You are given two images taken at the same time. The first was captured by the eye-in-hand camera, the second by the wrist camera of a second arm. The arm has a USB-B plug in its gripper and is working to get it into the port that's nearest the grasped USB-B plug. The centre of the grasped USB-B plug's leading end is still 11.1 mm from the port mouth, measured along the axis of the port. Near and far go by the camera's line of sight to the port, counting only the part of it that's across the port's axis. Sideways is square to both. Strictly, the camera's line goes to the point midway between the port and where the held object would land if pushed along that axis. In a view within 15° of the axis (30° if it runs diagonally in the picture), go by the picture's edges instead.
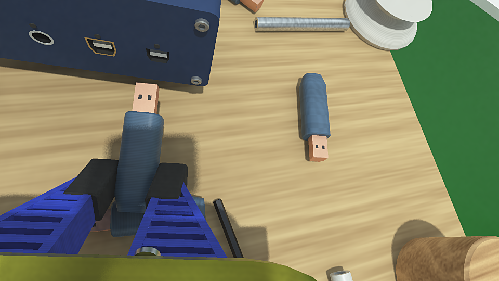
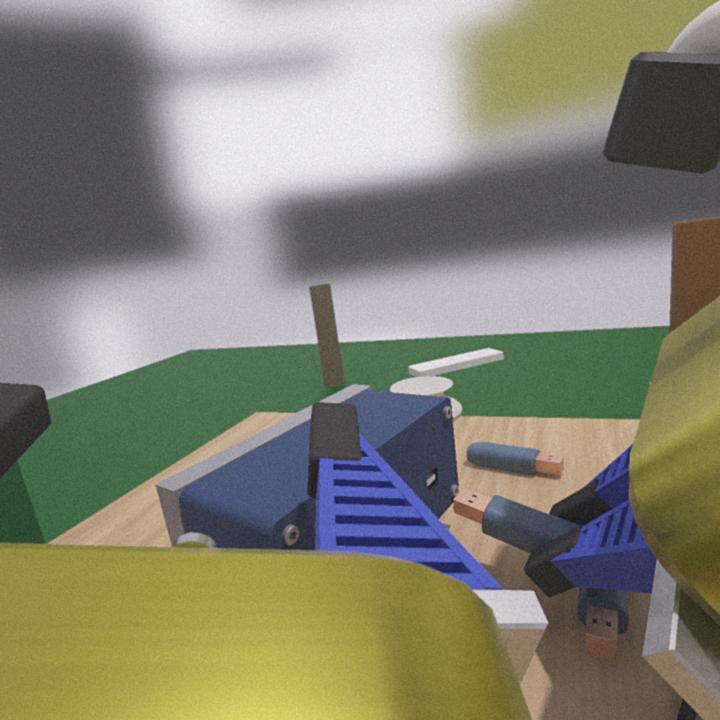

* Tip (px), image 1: (148, 86)
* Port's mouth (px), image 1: (158, 56)
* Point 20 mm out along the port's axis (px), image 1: (150, 101)
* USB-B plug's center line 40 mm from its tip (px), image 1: (136, 188)
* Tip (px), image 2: (457, 500)
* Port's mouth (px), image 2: (432, 480)
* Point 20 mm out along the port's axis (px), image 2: (482, 490)
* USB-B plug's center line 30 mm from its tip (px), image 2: (540, 533)
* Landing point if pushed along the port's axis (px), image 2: (431, 494)
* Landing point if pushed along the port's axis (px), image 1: (152, 62)
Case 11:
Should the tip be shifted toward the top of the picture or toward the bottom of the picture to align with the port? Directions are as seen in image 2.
Up
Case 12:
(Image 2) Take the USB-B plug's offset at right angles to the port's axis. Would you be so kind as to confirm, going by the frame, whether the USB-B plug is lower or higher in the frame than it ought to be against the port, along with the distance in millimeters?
Lower, 5.5 mm
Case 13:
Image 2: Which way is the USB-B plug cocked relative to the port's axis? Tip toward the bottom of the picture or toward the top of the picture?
Up
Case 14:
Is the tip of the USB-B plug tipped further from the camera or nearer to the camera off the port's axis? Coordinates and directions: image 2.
Nearer
